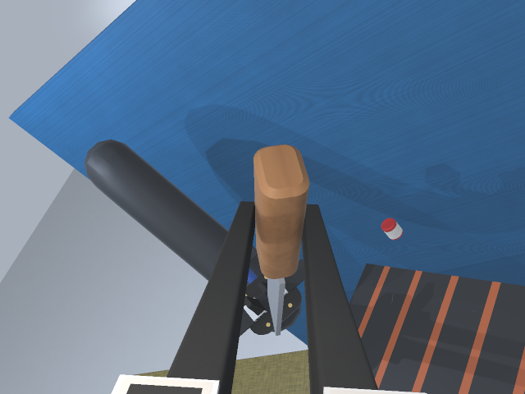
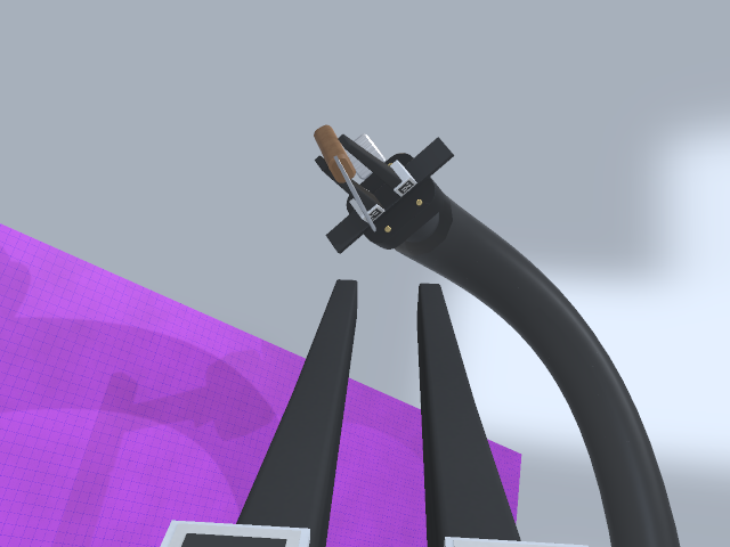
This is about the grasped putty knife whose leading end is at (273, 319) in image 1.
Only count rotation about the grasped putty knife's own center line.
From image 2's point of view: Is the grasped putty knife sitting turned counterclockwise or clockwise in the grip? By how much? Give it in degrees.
14 degrees clockwise
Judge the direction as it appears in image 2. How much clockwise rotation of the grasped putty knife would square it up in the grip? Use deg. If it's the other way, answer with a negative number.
-14
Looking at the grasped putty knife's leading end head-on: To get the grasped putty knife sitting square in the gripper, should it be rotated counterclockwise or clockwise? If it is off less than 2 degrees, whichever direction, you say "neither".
Counterclockwise
